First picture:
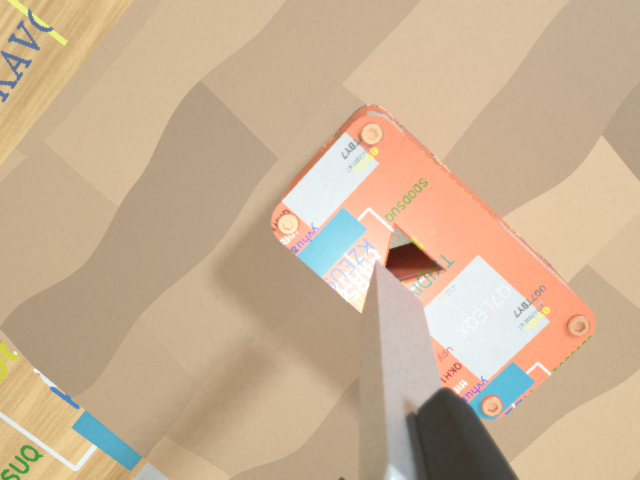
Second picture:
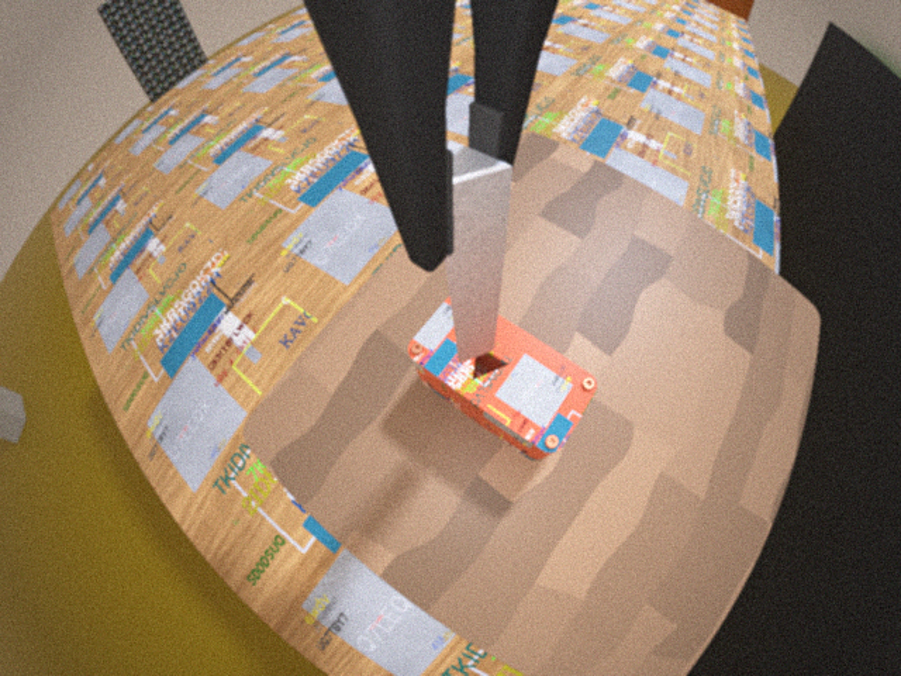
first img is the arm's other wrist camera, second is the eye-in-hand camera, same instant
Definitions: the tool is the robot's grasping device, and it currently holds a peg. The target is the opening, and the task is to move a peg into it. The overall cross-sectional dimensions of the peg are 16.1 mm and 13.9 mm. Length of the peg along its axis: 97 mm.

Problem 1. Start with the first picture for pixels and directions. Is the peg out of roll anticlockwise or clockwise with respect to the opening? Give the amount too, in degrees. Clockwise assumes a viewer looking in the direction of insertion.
Clockwise, 0.8°
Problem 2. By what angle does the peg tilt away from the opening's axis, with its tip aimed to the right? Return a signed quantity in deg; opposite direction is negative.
-0.2
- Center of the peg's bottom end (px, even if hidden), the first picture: x=385, y=292
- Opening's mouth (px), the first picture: x=405, y=262
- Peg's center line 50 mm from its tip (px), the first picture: x=393, y=375
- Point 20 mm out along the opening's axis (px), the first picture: x=410, y=282
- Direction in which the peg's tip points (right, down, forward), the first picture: [0.05, -0.24, 0.97]
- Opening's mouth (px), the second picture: x=485, y=362
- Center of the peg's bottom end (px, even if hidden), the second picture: x=472, y=347
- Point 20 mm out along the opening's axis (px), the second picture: x=486, y=346
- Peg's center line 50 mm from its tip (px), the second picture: x=470, y=285
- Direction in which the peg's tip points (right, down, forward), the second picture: [0.07, 0.40, 0.92]
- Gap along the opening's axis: 24 mm
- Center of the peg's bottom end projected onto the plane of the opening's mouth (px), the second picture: x=473, y=366
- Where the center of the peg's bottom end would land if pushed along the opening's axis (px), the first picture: x=383, y=266
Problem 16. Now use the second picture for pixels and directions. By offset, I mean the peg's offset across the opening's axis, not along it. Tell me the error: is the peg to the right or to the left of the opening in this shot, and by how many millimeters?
To the left, 6 millimeters
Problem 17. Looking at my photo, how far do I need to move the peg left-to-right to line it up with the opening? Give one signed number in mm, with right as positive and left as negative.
+6 mm
